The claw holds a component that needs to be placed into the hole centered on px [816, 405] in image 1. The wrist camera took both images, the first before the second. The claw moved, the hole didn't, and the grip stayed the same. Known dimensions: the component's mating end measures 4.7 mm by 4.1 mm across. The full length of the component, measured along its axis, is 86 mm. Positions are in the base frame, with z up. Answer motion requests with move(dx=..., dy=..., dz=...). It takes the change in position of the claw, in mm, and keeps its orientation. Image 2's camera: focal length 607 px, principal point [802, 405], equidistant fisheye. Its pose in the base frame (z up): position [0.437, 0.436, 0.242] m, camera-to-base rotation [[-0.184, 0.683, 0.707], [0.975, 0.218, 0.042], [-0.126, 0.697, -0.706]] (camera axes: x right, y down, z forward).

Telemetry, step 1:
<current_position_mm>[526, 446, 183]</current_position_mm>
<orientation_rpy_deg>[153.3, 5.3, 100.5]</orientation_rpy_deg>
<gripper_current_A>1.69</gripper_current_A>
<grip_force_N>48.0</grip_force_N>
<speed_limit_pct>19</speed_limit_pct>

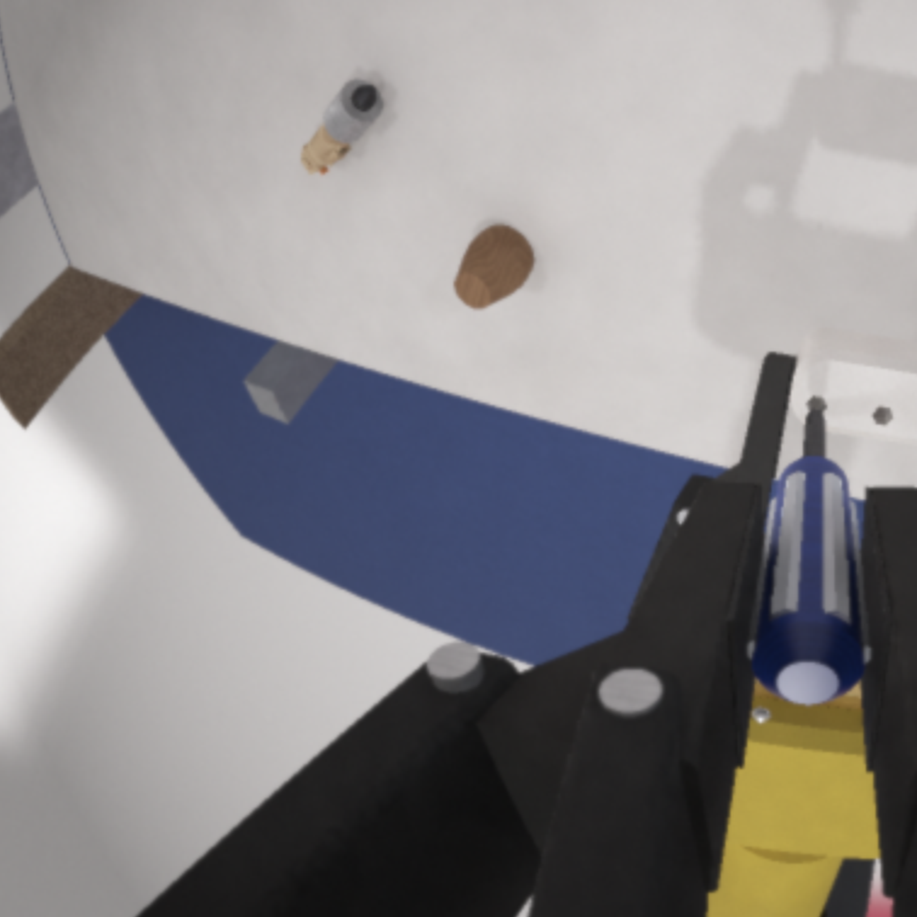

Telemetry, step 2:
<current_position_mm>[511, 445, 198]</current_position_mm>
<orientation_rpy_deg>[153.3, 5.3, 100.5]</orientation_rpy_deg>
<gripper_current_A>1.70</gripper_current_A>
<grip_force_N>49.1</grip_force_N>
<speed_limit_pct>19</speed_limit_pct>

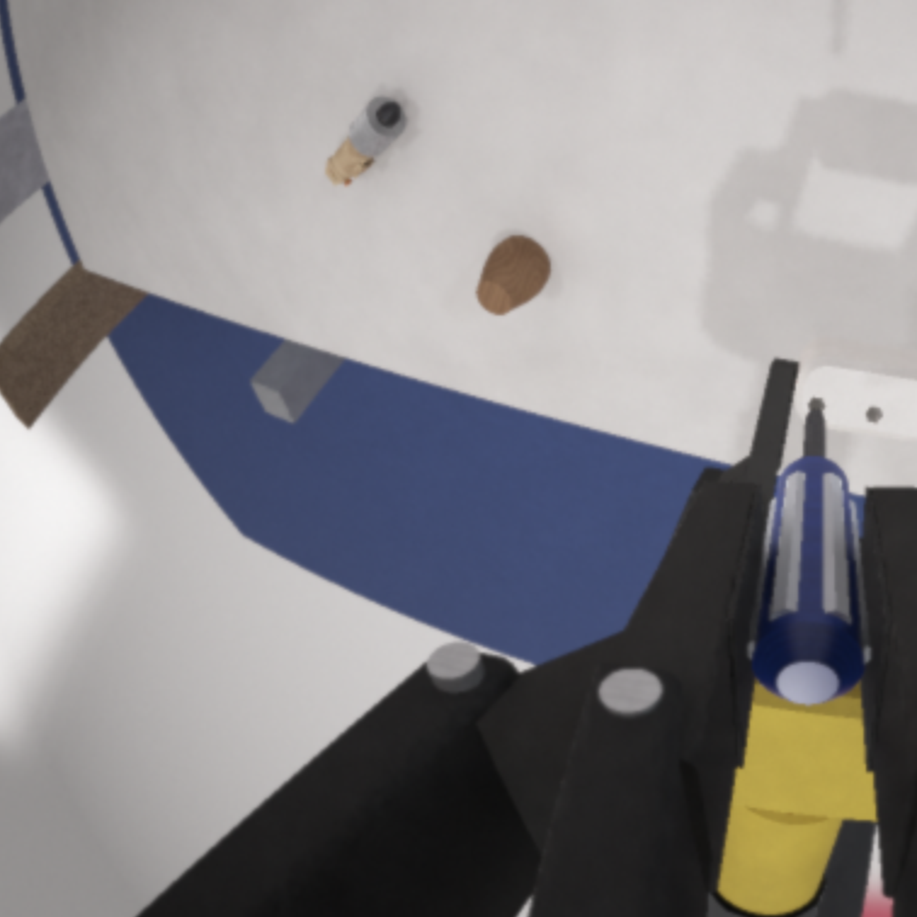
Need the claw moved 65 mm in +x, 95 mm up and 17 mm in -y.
move(dx=65, dy=-17, dz=95)
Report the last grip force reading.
49.1 N
